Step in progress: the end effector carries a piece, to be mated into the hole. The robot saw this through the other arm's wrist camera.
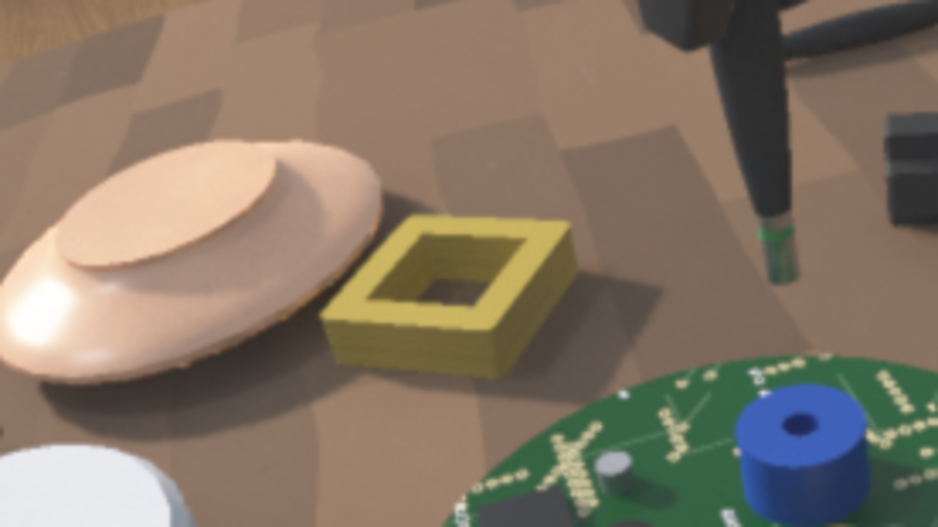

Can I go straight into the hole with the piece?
No. Swing the piece's top 3 degrees right and 3 degrees toward the camera, pivoting on its leading end. Then push it straight in.
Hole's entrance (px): (800, 424)
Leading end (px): (783, 276)
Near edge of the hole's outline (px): (802, 435)
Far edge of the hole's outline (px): (799, 412)
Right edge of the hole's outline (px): (819, 422)
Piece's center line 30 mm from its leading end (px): (741, 16)
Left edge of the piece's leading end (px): (765, 279)
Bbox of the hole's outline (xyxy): [782, 412, 819, 436]
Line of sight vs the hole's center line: 52 degrees
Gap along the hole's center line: 20.5 mm
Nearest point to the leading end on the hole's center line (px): (785, 277)
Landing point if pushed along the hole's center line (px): (799, 423)
